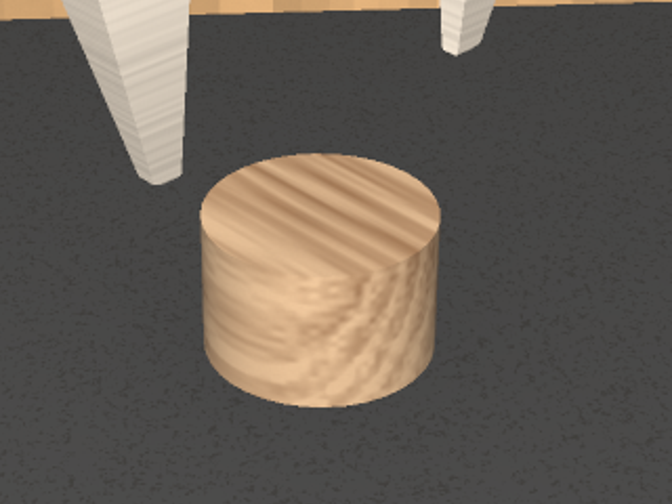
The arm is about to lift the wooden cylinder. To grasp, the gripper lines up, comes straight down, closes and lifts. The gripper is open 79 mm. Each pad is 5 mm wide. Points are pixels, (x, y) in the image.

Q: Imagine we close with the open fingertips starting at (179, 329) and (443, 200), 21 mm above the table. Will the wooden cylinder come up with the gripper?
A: Yes
